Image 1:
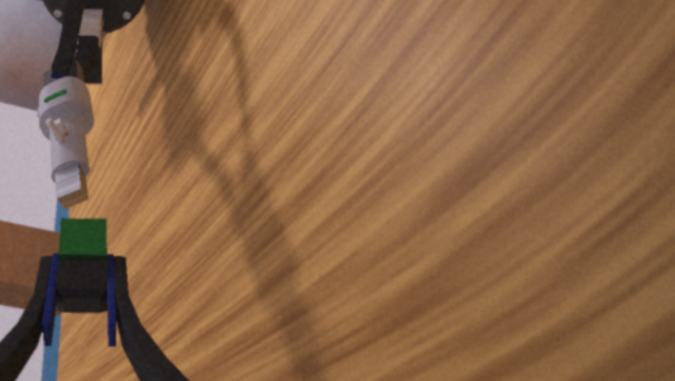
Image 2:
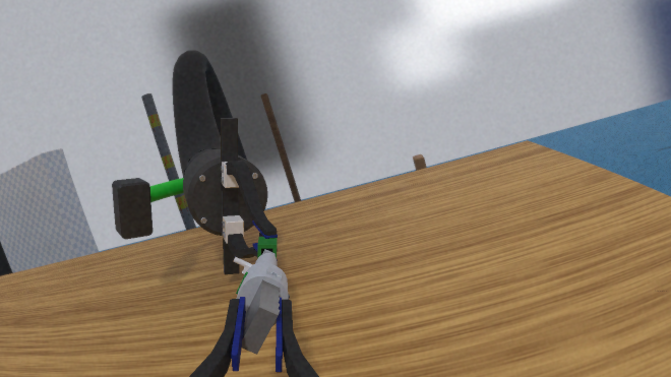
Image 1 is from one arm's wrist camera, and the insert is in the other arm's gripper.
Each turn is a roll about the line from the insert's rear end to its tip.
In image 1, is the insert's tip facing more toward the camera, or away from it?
Toward
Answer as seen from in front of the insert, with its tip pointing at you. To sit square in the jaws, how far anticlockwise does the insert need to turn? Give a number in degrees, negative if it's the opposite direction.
-25
